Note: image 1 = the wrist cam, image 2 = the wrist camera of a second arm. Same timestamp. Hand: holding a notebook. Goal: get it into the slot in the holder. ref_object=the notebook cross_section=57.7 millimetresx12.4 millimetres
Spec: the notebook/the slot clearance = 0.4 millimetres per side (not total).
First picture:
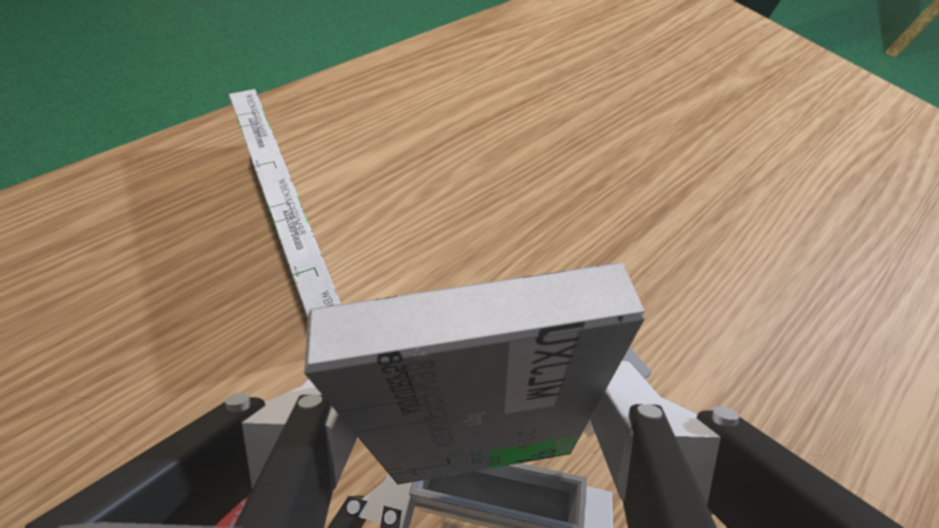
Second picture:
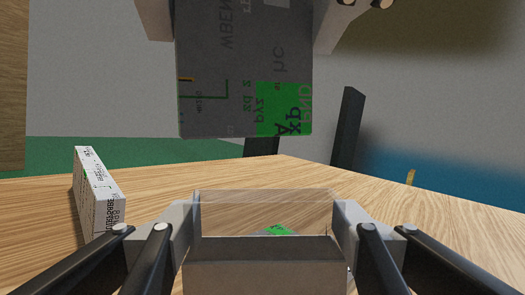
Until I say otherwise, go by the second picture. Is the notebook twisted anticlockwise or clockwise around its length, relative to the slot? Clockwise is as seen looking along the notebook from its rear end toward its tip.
Anticlockwise
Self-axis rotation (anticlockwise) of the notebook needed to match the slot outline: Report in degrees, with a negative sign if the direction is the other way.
-20.8
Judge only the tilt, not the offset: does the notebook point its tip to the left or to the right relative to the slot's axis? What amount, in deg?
0.2 degrees right
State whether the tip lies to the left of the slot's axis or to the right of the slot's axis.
Left
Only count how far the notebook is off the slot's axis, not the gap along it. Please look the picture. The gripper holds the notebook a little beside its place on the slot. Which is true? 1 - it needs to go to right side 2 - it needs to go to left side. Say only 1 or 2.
1
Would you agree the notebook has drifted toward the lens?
No
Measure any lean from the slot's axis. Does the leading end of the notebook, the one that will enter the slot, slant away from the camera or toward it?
toward
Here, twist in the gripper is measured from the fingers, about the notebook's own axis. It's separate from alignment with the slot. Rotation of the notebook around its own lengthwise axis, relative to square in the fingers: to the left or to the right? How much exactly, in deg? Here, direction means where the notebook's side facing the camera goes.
10.6 degrees right
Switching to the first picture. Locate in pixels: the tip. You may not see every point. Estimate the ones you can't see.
[481, 450]
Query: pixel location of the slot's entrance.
[497, 485]
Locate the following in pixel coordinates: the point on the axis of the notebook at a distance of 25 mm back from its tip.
[480, 428]
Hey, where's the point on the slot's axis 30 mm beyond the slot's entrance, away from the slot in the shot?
[498, 471]
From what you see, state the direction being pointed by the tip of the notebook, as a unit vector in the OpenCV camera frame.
[0.04, 0.60, 0.80]
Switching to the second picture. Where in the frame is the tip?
[248, 136]
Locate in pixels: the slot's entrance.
[264, 194]
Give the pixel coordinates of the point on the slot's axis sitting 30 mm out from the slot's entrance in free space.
[263, 125]
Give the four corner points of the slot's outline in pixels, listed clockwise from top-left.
[199, 190], [327, 189], [336, 199], [192, 201]
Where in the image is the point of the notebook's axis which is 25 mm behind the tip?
[247, 78]
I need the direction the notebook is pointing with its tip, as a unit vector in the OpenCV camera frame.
[0.01, 0.99, 0.10]
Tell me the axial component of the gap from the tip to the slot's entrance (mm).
24.6
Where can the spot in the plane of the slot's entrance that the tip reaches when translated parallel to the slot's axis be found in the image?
[249, 190]
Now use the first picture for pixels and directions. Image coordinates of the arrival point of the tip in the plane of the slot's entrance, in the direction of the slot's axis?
[483, 464]
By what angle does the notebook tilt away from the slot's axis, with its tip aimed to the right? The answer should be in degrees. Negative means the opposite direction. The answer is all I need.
-0.3
